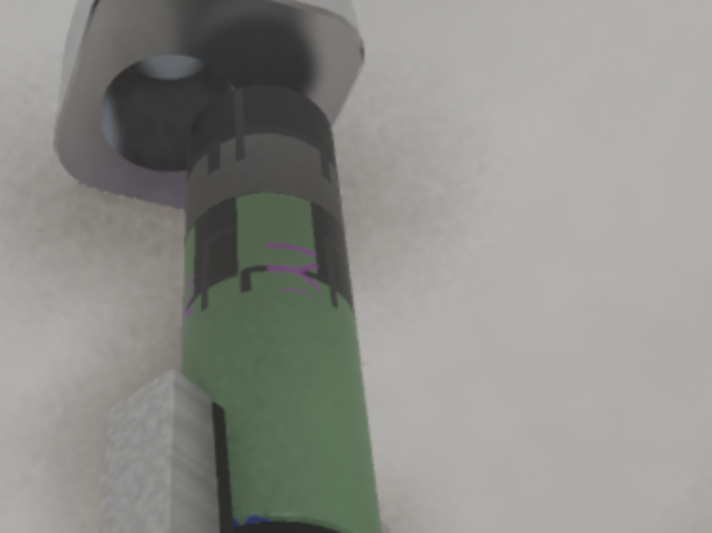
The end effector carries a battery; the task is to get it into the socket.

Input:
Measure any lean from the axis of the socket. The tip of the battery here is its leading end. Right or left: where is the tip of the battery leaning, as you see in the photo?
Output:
right
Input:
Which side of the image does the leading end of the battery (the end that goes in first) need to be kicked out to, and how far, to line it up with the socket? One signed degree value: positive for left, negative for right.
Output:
2°
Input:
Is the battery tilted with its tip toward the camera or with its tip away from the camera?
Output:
It's tilted 2° with its tip toward the camera.
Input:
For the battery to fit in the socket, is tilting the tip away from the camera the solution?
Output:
Yes
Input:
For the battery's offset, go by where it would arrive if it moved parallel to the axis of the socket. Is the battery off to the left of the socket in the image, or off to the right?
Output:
It's off to the right.
